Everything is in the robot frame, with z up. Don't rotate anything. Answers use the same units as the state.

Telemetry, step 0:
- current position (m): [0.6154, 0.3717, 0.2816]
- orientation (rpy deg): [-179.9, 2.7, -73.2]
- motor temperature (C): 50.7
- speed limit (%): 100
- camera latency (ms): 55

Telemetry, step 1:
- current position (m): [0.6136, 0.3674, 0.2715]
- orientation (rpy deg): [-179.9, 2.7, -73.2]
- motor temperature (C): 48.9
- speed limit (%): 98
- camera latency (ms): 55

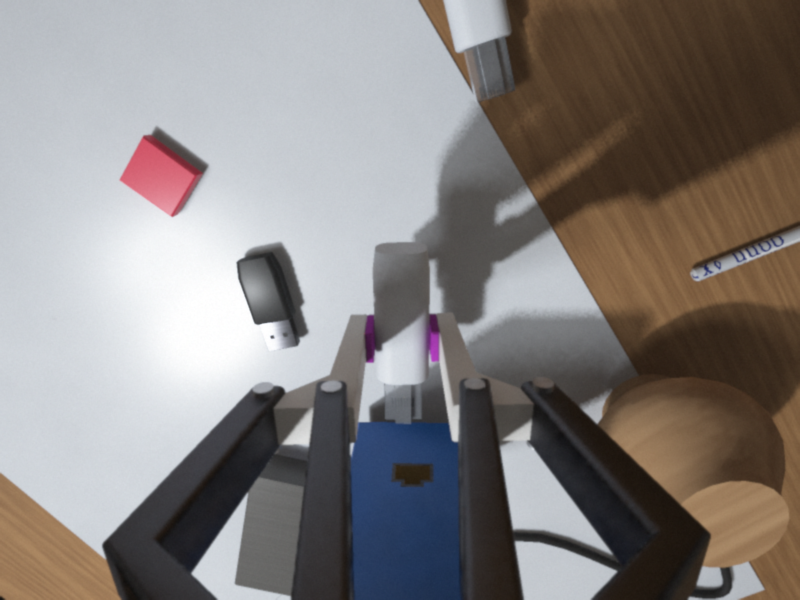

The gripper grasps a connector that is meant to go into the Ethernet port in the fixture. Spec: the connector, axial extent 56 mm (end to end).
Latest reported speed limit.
98%

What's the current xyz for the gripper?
[0.6136, 0.3674, 0.2715]

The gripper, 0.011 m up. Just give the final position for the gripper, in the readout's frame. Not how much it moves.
[0.6136, 0.3674, 0.2825]

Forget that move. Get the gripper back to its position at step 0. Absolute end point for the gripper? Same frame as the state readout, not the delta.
[0.6154, 0.3717, 0.2816]
